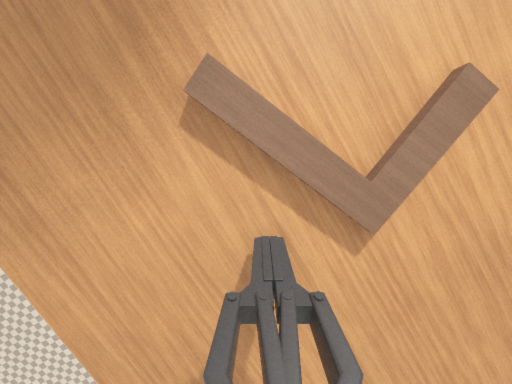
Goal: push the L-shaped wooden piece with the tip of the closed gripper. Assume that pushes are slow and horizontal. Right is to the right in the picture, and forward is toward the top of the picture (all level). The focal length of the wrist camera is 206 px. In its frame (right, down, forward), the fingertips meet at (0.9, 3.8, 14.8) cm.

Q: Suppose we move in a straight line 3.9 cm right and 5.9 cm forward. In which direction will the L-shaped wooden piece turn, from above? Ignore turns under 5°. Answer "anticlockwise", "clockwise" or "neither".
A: neither
